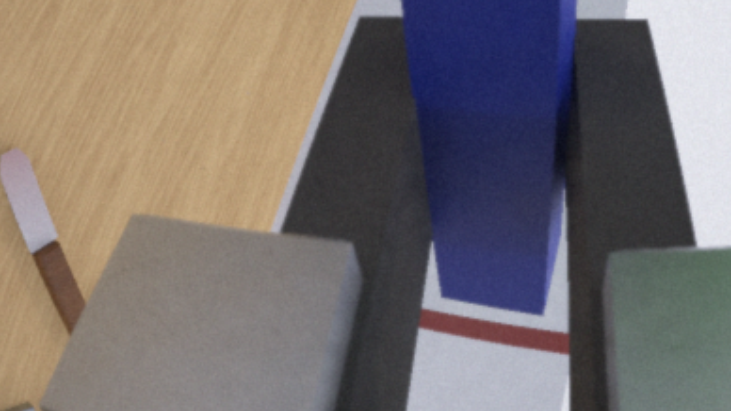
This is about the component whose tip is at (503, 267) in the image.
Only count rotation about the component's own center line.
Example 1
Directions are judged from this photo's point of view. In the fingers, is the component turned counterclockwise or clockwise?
clockwise
